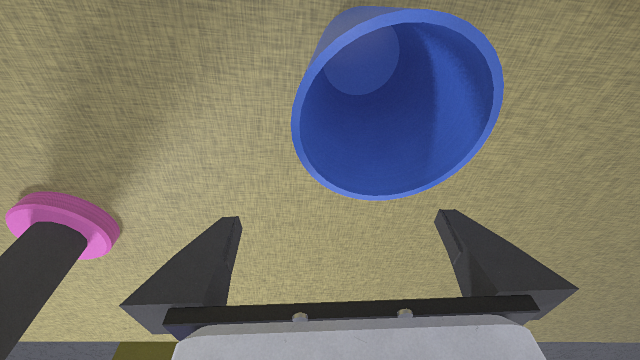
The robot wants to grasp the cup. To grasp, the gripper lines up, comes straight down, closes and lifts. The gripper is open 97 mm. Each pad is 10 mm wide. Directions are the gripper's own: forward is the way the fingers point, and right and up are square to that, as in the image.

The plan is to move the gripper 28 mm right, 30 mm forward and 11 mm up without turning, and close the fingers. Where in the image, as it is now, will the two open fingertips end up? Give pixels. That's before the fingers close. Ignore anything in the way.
[297, 165] and [471, 160]

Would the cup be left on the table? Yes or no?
Yes

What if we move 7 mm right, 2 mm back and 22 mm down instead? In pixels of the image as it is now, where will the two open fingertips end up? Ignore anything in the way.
[261, 250] and [439, 244]

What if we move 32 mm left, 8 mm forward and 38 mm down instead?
[205, 254] and [363, 249]
